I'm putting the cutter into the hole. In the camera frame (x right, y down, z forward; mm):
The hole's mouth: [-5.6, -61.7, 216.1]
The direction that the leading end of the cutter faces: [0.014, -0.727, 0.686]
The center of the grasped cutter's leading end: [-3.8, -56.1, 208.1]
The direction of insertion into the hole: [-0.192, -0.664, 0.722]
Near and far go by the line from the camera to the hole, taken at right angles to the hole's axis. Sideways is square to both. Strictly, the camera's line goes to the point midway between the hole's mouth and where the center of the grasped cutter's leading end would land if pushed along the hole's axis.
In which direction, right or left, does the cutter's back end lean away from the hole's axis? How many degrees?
Left, 13°
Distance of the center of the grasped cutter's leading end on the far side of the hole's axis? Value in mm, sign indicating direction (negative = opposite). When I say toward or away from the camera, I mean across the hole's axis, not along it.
-1.2
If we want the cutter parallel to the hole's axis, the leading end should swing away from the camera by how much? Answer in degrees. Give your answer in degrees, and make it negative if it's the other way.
0
